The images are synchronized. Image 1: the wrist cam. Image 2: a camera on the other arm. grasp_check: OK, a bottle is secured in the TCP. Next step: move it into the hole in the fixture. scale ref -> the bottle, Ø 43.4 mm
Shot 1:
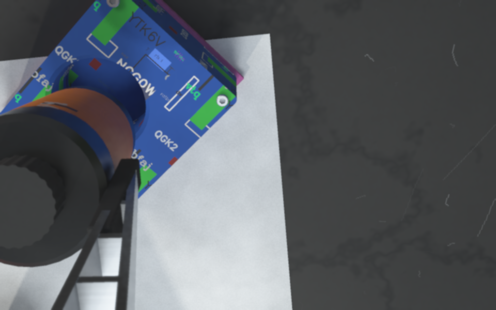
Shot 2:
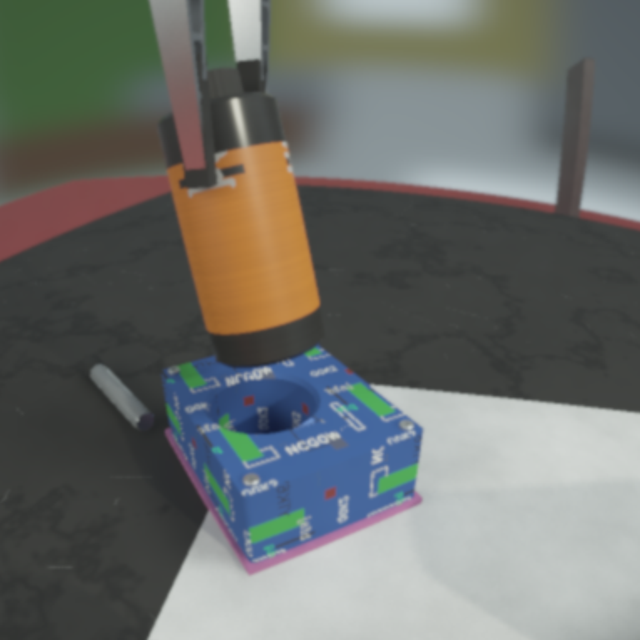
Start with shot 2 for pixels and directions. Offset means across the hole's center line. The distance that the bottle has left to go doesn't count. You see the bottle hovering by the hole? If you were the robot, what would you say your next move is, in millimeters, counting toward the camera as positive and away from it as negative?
-2.4 mm
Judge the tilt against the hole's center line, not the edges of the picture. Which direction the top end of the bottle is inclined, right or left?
It is inclined to the left.
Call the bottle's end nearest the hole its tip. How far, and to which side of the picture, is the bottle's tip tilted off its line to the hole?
10° to the right
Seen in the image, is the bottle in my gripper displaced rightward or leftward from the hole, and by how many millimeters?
Rightward, 4.6 mm
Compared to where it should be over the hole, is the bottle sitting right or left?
right
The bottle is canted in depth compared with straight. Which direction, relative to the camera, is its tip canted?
Toward the camera
